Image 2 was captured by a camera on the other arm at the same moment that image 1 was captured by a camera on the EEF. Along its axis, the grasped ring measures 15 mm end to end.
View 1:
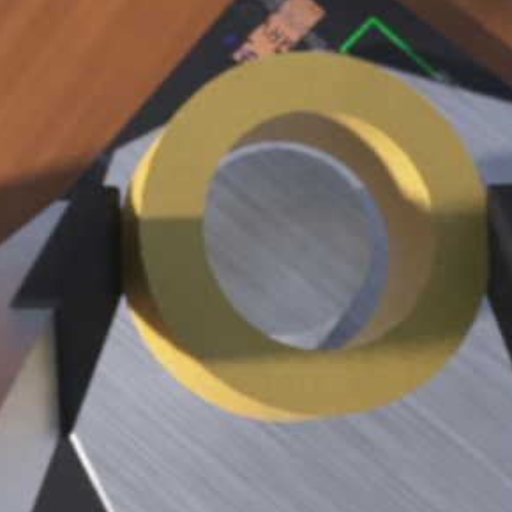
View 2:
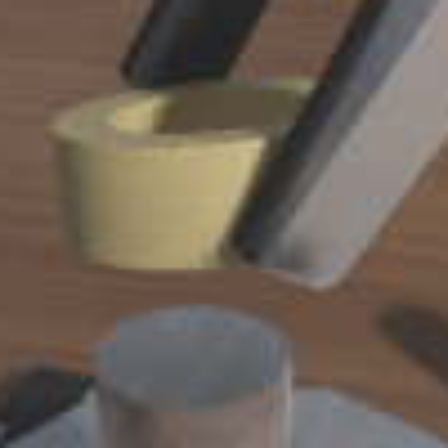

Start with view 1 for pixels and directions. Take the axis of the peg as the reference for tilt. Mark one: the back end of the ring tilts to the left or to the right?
right

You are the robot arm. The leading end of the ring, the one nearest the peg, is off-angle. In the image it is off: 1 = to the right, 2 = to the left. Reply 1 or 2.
2

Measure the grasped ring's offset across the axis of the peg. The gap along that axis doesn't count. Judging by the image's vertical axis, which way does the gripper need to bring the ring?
Up
